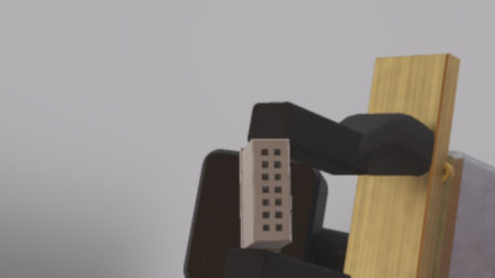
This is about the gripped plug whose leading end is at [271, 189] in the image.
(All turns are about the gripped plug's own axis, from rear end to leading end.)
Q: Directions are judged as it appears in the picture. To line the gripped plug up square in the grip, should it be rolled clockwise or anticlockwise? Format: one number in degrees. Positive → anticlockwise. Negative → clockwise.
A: -10.8
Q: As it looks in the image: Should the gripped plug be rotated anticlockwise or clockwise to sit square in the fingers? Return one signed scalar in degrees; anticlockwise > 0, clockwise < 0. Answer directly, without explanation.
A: -10.8
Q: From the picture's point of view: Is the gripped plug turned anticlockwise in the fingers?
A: yes
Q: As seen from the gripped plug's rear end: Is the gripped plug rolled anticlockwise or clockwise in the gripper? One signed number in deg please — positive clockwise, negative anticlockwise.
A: 10.8
